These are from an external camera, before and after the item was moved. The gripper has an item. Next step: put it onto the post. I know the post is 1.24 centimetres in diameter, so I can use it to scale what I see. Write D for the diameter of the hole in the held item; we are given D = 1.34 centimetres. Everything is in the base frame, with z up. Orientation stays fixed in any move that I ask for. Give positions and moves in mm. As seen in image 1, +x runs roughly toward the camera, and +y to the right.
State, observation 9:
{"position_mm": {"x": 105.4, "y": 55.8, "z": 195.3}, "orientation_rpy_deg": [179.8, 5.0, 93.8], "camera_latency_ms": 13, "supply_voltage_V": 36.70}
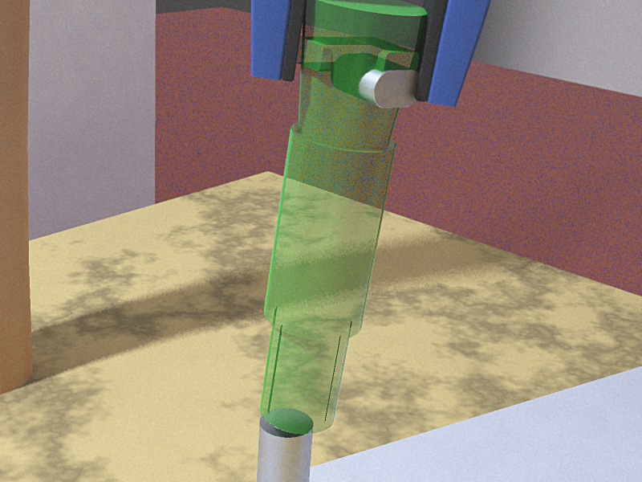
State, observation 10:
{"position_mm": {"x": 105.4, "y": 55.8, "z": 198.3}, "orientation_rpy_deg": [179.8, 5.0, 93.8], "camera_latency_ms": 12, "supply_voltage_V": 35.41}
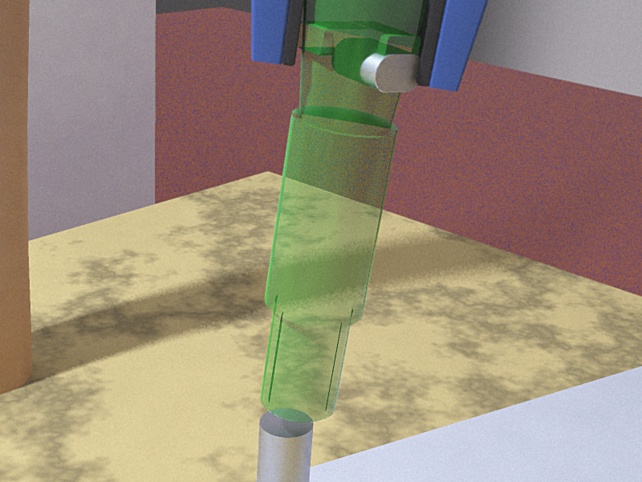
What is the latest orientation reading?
[179.8, 5.0, 93.8]
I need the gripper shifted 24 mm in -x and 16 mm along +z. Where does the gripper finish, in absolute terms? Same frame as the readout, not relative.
{"x": 81.4, "y": 55.8, "z": 214.3}
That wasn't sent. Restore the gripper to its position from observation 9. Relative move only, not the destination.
{"x": 0.0, "y": 0.0, "z": -3.0}
